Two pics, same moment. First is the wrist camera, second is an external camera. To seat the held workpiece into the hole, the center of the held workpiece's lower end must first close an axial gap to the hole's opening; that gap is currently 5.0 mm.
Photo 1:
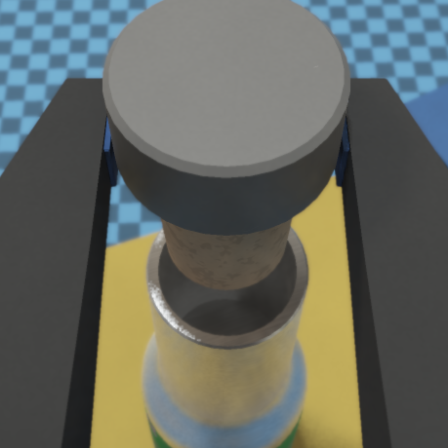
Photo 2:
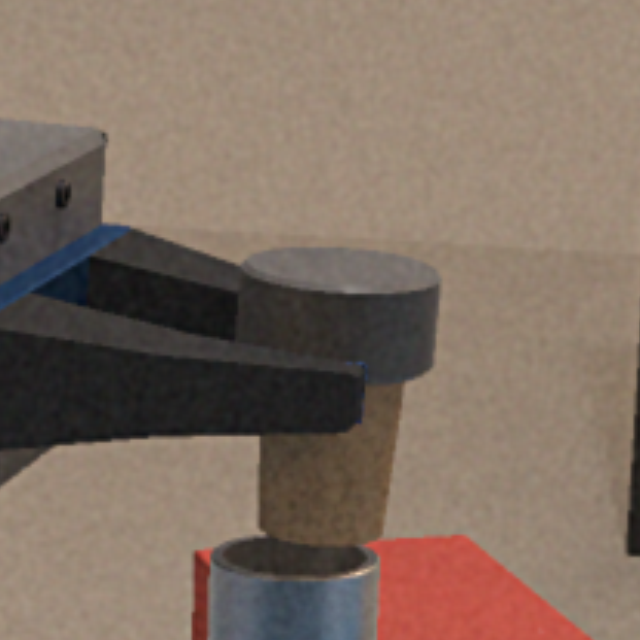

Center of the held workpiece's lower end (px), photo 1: x=226, y=234
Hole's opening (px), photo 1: x=227, y=268
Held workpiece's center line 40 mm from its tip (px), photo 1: x=226, y=93
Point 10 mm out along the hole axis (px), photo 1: x=228, y=243
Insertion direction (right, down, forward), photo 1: [-0.01, 0.59, 0.81]
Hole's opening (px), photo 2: x=294, y=555
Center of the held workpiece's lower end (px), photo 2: x=320, y=529
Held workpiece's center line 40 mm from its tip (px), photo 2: x=338, y=298
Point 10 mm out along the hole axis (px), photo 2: x=296, y=499
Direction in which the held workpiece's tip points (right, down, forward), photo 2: [-0.04, 0.93, 0.35]
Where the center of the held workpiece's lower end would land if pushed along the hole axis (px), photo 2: x=319, y=557
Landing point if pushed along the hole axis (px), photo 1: x=226, y=246
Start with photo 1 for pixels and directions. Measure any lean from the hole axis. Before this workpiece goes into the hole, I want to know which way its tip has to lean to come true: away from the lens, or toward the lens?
Away from the lens
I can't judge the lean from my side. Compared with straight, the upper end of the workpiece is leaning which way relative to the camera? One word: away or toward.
away
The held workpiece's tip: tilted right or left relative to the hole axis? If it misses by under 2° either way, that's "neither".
neither
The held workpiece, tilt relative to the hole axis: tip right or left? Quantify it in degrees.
Right, 0.7°
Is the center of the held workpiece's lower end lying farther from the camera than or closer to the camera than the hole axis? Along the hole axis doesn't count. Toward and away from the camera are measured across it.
Farther
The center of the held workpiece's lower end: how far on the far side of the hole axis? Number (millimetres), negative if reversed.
4.2
